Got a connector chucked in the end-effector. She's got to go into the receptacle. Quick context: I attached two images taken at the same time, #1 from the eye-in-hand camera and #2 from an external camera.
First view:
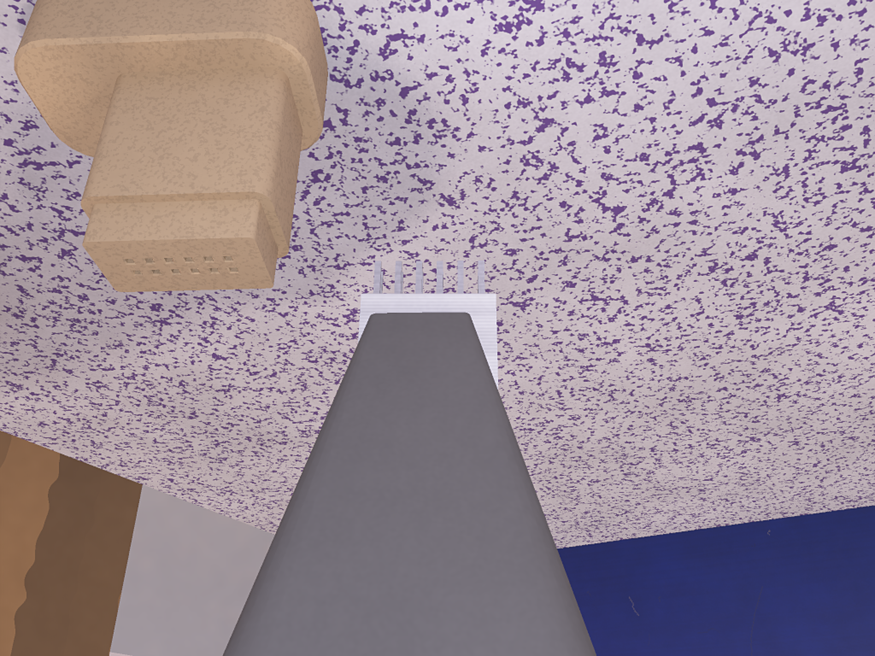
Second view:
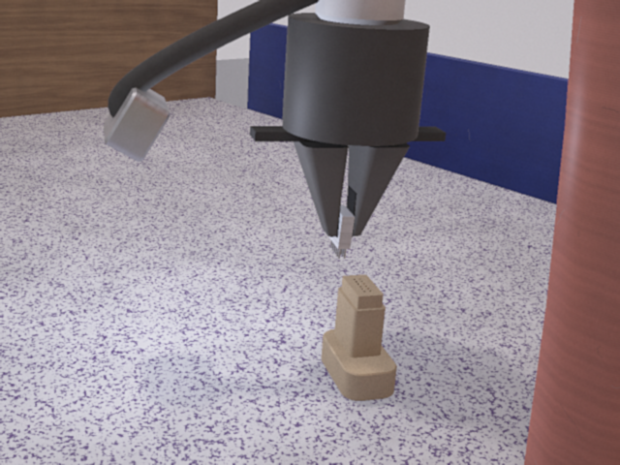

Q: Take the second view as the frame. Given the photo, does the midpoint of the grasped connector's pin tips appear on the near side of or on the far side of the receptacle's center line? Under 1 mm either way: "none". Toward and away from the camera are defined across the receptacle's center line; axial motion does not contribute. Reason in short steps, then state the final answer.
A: The second view: tip at [337, 253], receptacle at [362, 285]
The first view: tip at [430, 267], receptacle at [181, 266]
Let g be the gap along the axis, d the offset away from the second view's camera, and s the offset to the right in the second view
s ≈ -17.0 mm
In the second view it looks 18.6 mm out along the axis: 0.92 g + 0.4 d + 0.01 s = 18.6
In the first view it looks 39.8 mm across the axis (right is positive): 1.0 d + 0.05 s = 39.8
Solving: g = 2.7 mm, d = 40.6 mm
Answer: Far side
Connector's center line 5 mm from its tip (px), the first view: [429, 292]
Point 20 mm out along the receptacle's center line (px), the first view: [161, 366]
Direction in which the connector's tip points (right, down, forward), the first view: [0.01, -0.89, 0.47]
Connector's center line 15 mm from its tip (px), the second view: [340, 231]
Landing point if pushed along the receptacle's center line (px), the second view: [337, 257]
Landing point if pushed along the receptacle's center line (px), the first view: [430, 255]
